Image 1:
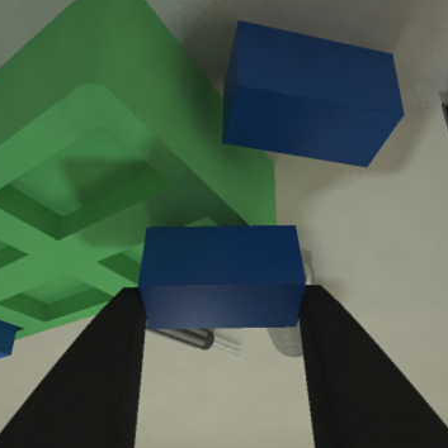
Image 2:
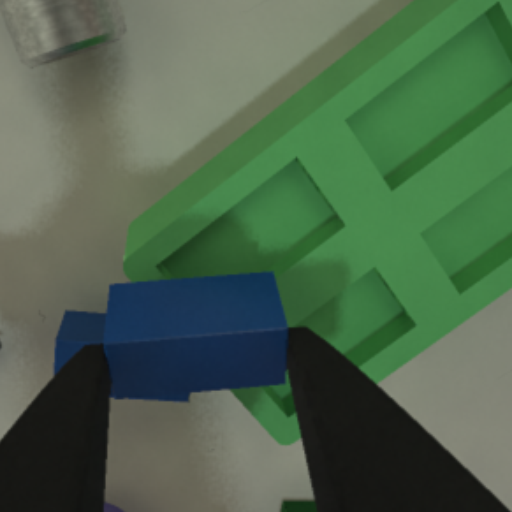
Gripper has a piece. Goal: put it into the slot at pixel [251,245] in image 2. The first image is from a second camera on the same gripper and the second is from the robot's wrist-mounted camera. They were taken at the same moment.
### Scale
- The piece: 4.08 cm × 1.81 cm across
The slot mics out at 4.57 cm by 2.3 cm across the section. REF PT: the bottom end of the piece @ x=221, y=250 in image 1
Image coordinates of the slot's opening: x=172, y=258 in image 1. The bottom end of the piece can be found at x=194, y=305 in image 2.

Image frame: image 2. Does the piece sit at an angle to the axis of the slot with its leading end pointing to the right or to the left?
right
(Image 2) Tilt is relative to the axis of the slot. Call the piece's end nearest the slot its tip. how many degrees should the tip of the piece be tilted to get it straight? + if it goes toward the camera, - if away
-15°
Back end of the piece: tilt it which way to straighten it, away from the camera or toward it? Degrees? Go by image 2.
Toward the camera, 15°
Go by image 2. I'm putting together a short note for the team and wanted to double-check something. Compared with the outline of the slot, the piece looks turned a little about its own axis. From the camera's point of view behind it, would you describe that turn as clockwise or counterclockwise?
Clockwise
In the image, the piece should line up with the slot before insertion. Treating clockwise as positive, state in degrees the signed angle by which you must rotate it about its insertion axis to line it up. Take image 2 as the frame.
-34°
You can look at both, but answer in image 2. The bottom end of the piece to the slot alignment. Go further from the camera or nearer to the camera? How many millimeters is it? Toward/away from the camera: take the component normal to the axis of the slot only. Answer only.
nearer, 8.9 mm
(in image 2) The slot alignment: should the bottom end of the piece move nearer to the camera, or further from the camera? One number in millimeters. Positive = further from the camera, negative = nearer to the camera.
-8.9
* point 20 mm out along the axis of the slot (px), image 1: x=167, y=314
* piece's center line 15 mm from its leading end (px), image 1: x=222, y=287
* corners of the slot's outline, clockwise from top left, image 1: x=96, y=262, x=208, y=216, x=251, y=254, x=145, y=289
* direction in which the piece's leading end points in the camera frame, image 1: [-0.02, -0.78, 0.62]
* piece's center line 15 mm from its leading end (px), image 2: x=197, y=344
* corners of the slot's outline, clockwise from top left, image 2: x=155, y=266, x=297, y=156, x=346, y=225, x=209, y=328
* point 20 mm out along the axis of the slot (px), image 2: x=264, y=271
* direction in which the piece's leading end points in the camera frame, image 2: [-0.10, -0.57, 0.81]
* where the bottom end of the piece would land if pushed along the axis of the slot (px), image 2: x=193, y=297
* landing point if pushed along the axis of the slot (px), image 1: x=222, y=235
